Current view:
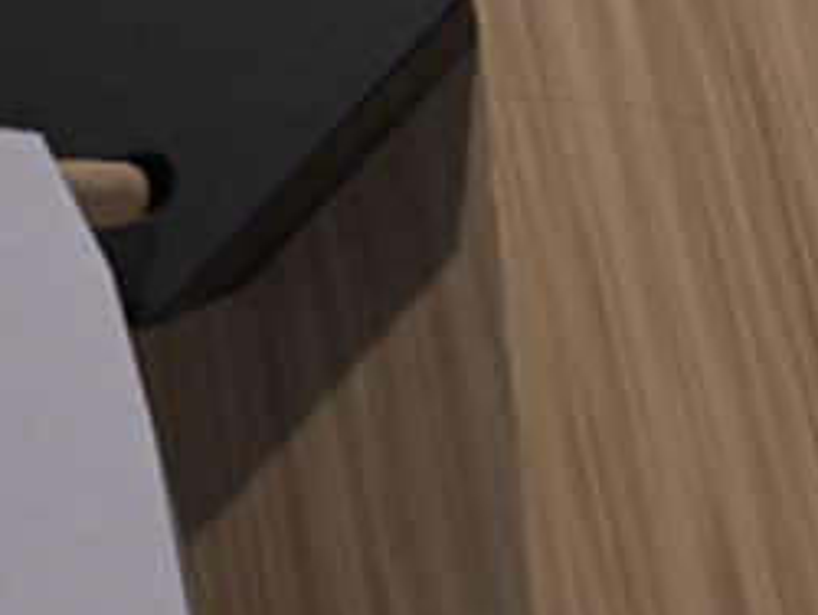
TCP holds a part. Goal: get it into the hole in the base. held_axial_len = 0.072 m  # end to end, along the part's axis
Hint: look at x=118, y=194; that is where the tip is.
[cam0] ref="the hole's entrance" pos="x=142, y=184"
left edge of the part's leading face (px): x=89, y=194
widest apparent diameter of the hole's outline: 61 px
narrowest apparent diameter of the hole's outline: 56 px
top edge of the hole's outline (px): x=145, y=154
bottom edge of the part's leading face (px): x=115, y=225
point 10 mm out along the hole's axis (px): x=116, y=185

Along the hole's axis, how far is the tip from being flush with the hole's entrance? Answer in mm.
Unclear from nearly end-on: probably 4 to 21 mm. A look from the side would help.
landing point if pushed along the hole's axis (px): x=138, y=193
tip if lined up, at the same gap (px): x=123, y=184

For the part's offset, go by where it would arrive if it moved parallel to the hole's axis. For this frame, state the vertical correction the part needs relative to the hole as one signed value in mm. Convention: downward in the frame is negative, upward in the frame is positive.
+1 mm
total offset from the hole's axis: 1 mm
